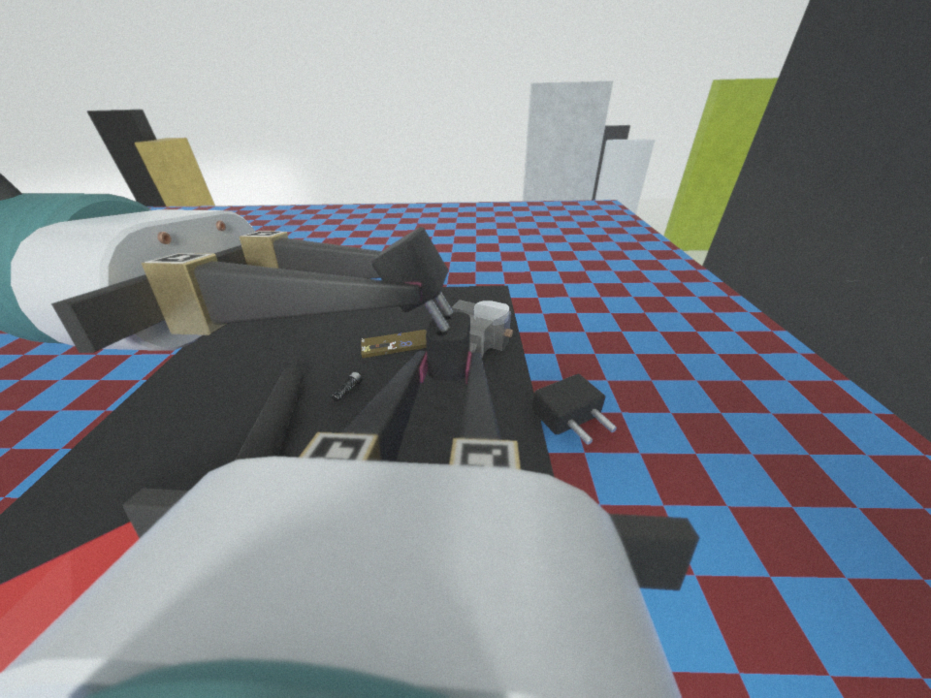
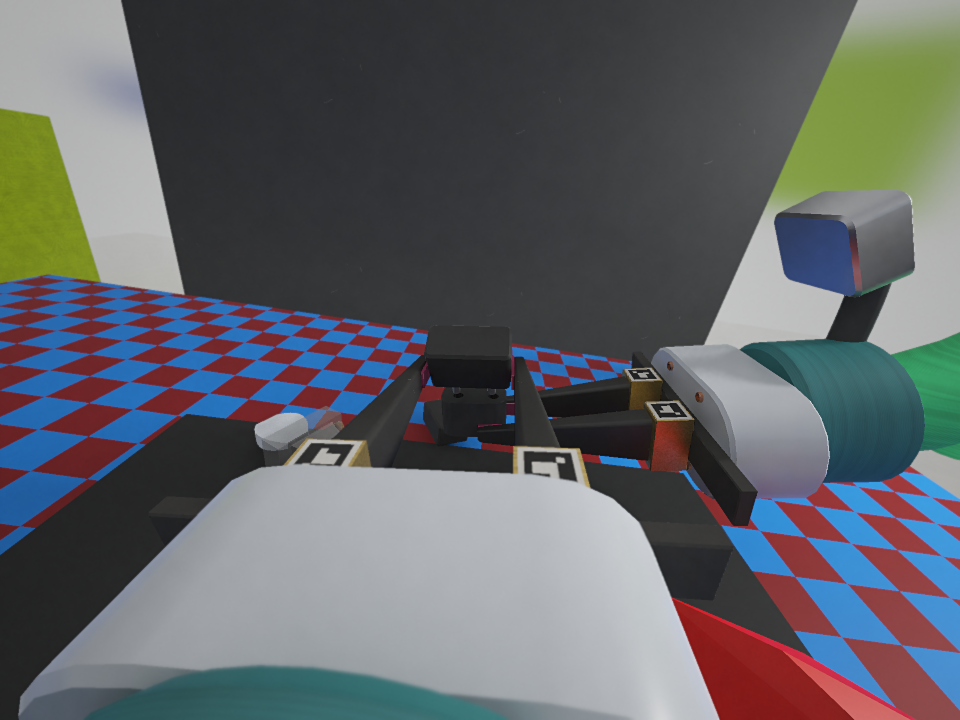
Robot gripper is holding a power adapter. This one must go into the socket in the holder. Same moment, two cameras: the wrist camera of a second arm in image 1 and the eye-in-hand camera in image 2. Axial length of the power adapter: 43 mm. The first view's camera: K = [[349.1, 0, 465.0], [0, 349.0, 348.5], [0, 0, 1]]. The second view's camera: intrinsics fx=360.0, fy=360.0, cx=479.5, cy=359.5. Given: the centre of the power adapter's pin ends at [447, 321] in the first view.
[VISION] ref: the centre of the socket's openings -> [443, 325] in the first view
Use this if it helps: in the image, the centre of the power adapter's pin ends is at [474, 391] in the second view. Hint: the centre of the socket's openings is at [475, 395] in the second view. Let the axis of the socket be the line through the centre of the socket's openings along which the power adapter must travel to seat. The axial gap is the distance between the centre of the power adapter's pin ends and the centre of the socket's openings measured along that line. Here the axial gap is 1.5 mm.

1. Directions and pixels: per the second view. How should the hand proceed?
Swing the power adapter's rear end 2° to the right and 29° away from the viewer, pivoting on its leading end. Move the power adapter 0.001 m to the right and 0.002 m toward the viewer. Then push it straight in.
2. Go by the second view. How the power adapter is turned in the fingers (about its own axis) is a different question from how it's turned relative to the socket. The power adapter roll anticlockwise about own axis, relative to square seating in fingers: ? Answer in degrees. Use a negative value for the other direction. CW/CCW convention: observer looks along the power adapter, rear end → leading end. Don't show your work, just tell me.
0
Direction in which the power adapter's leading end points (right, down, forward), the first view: [0.49, 0.78, 0.38]
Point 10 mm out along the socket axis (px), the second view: [475, 379]
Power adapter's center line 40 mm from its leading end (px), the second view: [469, 345]
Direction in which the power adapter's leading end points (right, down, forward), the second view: [0.04, 0.59, 0.80]
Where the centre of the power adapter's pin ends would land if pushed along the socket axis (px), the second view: [474, 393]
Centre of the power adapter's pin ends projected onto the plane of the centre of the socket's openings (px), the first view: [448, 324]
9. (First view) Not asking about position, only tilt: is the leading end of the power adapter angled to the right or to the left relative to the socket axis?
Right
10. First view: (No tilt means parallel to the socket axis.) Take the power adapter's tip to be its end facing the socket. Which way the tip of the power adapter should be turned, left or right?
It should be turned to the left.
